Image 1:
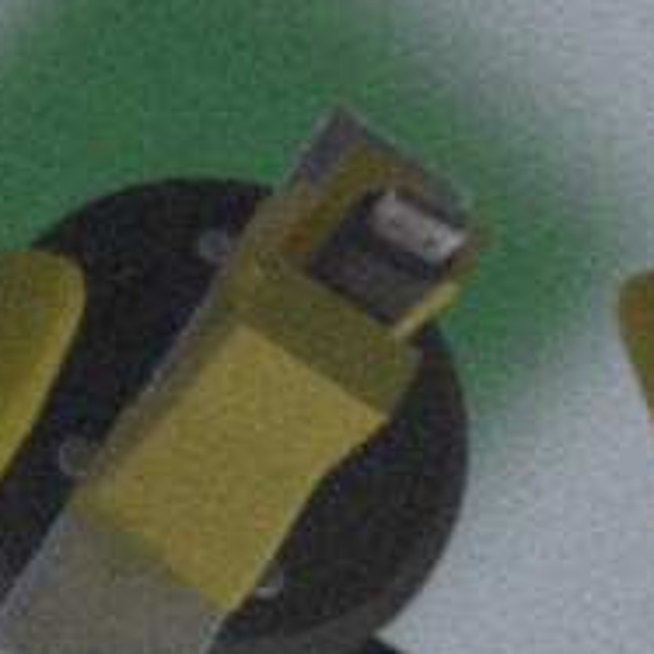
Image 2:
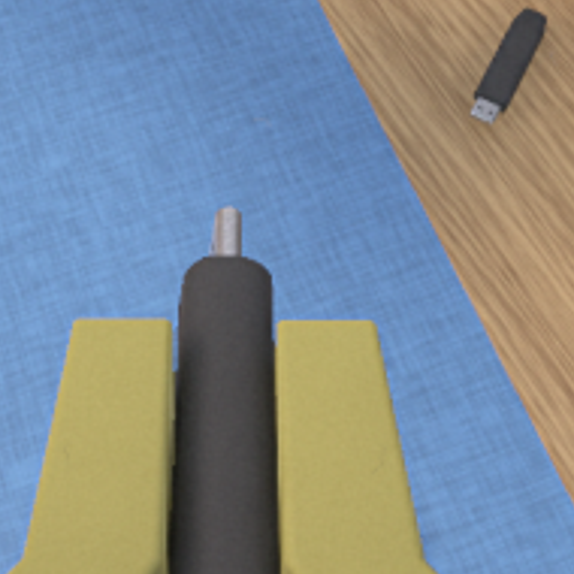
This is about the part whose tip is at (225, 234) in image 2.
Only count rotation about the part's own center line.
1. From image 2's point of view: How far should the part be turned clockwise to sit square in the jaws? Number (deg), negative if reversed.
-7
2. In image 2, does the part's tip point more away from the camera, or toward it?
Away
